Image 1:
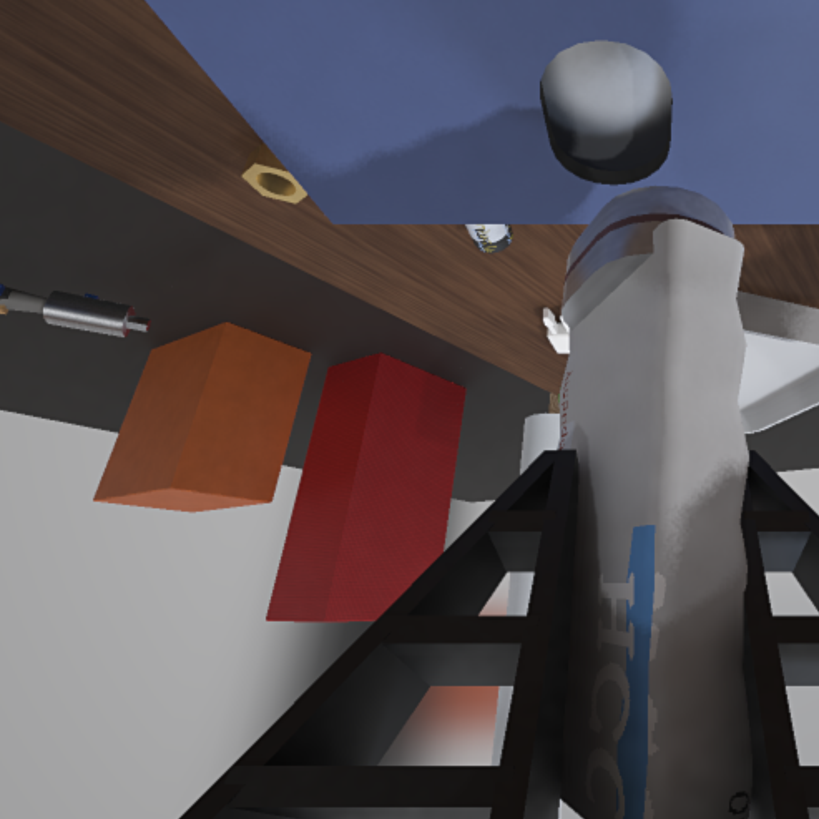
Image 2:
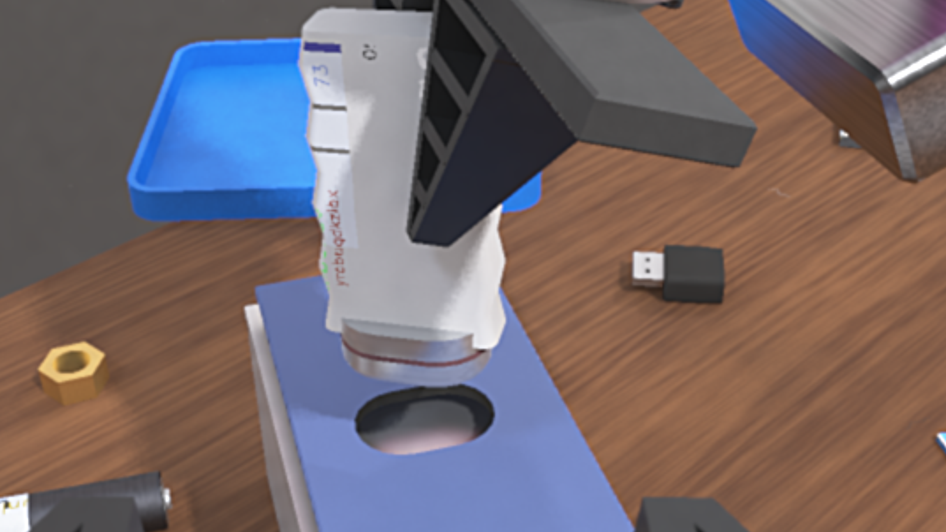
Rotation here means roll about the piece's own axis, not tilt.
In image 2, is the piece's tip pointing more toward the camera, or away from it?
Away
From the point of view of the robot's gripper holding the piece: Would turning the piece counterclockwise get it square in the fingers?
Yes
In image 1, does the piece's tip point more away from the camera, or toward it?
Away
